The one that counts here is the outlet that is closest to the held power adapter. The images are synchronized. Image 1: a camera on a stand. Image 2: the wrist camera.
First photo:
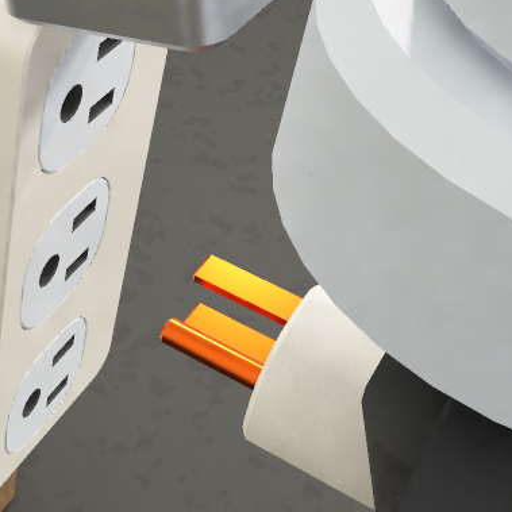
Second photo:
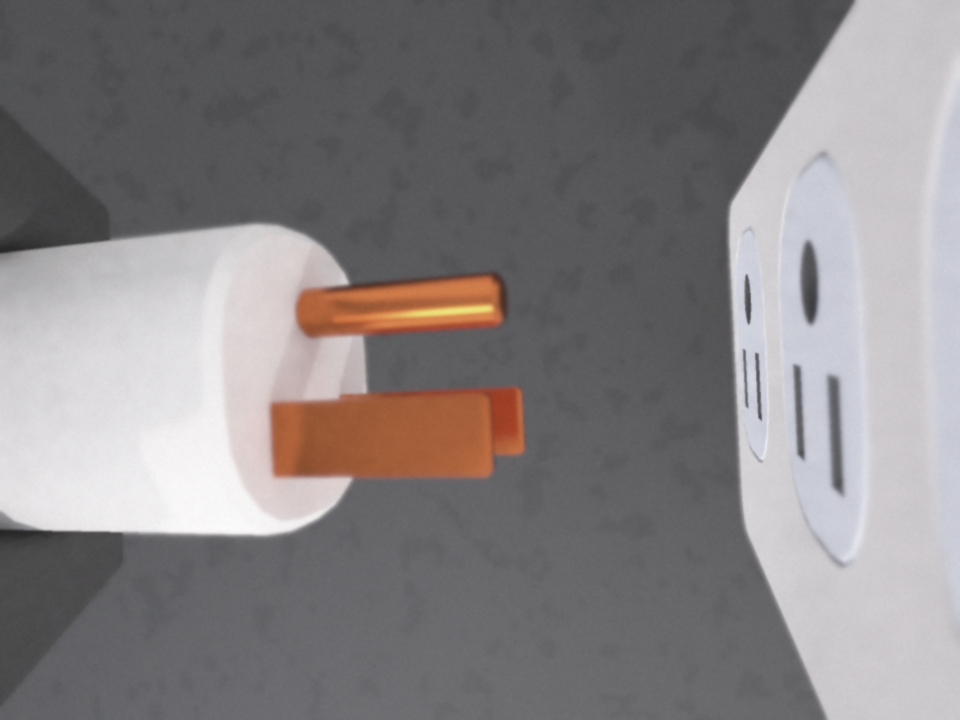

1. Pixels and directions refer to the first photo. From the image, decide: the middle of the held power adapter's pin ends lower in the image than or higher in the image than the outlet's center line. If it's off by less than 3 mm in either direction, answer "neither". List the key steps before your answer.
Leading end at (181, 308), outlet at (66, 253)
Gap along the axis ≈ 24.5 mm
Pushed straight in, it lands at (65, 249)
Its miss has a component of 4.1 px up in the image
Scale that way ≈ 5.35 px/mm
Offset = 4.1 / 5.35 = 0.8 mm
Final answer: neither

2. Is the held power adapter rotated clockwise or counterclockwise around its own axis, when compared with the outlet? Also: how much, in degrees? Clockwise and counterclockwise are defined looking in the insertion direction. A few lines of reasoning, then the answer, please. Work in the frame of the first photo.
Across its leading end, its midline runs from (159, 336) to (203, 281)
Matched to the outlet, that would run from (159, 335) to (202, 283)
So it's rolled about 3° counterclockwise
Final answer: counterclockwise, 3°

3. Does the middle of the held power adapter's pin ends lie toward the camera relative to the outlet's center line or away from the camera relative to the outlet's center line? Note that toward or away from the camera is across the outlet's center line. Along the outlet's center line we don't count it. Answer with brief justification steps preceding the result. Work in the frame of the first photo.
The first photo: leading end at (181, 308), outlet at (66, 253)
The second photo: leading end at (506, 366), outlet at (812, 357)
Let g be the gap along the axis, d the offset away from the first photo's camera, and s the offset downward in the first photo
s ≈ -0.8 mm
In the first photo it looks 22.6 mm out along the axis: 0.94 g + 0.33 d = 22.6
In the second photo it looks -0.4 mm across the axis (down is positive): 0.66 d - 0.75 s = -0.4
Solving: g = 24.6 mm, d = -1.5 mm
Final answer: toward
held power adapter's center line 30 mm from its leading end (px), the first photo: (341, 390)
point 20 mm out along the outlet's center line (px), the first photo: (159, 301)
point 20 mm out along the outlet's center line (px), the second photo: (561, 369)
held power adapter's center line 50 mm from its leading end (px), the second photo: (42, 389)
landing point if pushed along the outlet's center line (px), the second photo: (816, 351)
